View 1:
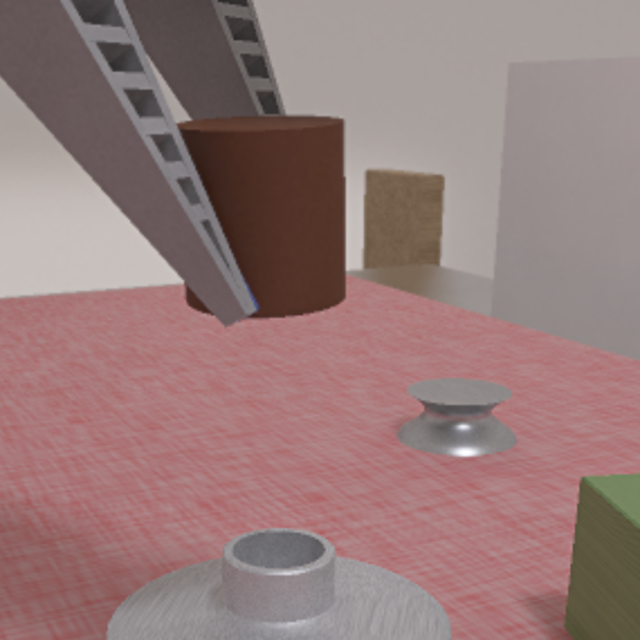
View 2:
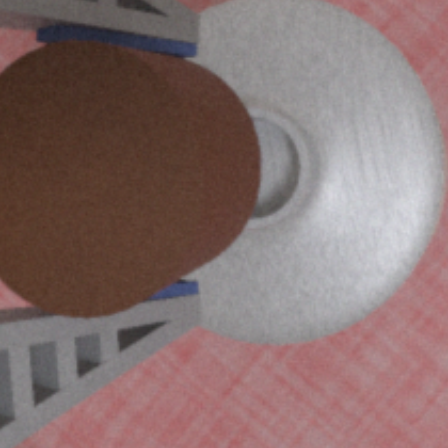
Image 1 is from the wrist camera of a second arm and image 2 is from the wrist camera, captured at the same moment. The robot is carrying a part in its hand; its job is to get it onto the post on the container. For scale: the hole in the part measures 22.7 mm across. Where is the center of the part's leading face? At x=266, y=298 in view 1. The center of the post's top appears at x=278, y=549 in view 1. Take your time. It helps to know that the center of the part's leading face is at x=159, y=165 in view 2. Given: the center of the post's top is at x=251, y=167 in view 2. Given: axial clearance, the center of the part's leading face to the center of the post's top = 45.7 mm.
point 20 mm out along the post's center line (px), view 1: x=277, y=445
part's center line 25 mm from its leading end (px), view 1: x=259, y=139
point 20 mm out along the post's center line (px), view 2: x=222, y=166
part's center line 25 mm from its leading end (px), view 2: x=84, y=178
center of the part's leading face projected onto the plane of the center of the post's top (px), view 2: x=241, y=169
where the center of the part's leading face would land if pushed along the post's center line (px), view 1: x=269, y=548
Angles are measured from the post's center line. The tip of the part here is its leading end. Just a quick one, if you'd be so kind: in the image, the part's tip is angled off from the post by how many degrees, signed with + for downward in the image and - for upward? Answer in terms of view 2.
-4°
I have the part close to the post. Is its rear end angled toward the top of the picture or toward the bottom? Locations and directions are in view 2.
Bottom
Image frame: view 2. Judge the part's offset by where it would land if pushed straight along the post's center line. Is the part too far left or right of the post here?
left
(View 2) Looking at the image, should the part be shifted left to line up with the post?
No
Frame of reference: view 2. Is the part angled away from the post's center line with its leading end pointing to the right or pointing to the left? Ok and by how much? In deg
0°
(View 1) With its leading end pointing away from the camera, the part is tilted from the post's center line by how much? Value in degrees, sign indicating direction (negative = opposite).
3
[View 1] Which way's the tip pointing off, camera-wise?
Away from the camera.
